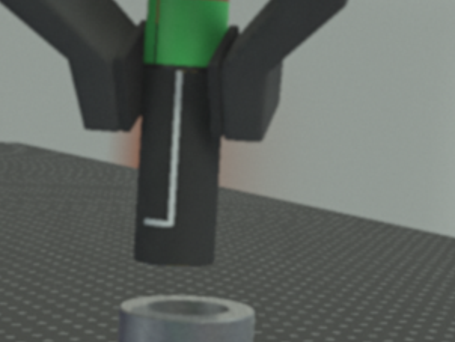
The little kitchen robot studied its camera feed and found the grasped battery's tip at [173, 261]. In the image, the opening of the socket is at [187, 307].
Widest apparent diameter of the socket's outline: 84 px
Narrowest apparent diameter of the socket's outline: 16 px
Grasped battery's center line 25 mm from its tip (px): [180, 151]
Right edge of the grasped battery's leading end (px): [214, 263]
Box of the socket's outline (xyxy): [145, 299, 229, 315]
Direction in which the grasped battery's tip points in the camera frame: [-0.07, 1.00, 0.06]
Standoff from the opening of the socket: 10.0 mm
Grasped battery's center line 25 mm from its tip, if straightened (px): [180, 151]
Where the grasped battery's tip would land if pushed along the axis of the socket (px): [171, 305]

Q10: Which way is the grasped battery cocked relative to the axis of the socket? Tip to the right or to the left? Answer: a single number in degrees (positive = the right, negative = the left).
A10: 0

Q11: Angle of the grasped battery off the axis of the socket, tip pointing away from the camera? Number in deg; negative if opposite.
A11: 0

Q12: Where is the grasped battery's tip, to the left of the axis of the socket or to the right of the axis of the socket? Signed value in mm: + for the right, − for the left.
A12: -3.7

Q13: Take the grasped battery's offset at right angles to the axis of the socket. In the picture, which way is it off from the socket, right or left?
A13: left
